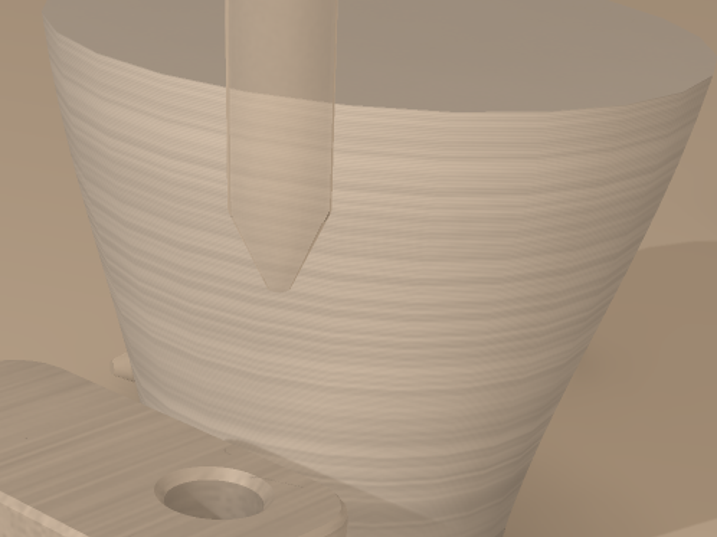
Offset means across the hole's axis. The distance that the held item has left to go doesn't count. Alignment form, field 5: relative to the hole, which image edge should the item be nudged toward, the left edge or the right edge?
Left edge

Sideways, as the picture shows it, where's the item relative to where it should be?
Too far right

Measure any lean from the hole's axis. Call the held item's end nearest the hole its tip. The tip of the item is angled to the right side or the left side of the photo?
It is angled to the right side.

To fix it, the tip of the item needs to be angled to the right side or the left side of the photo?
It needs to be angled to the left side.

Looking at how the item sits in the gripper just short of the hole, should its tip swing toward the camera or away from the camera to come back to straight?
Its tip should swing 14.1° toward the camera.

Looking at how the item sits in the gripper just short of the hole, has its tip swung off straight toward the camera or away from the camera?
Its tip has swung 14.1° away from the camera.

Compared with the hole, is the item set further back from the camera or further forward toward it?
Further back
